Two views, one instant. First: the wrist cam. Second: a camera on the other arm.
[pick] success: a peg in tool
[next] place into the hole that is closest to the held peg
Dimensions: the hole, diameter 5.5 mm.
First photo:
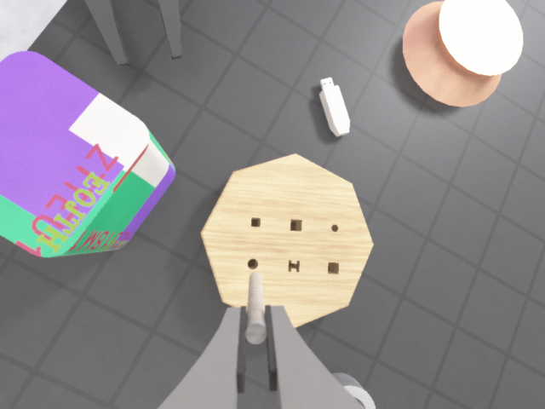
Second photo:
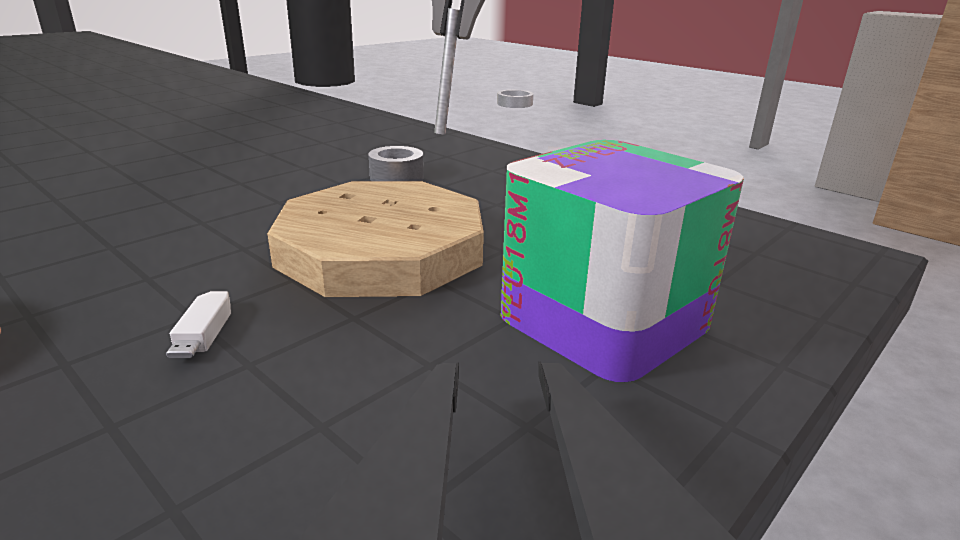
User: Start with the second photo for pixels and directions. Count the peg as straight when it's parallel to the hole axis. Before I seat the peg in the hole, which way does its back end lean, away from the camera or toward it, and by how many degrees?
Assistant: Away from the camera, by 5 degrees.

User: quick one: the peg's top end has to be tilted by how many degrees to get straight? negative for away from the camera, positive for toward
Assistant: +5°

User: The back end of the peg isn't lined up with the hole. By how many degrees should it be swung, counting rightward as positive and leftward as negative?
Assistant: -7°

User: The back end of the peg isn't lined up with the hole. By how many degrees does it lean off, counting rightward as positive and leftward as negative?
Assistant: +7°

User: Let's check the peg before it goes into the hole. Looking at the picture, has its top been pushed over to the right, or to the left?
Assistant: Right

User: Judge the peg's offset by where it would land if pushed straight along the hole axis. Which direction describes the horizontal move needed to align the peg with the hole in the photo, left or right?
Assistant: Left

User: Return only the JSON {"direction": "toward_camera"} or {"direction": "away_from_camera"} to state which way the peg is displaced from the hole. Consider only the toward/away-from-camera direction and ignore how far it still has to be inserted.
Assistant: {"direction": "away_from_camera"}
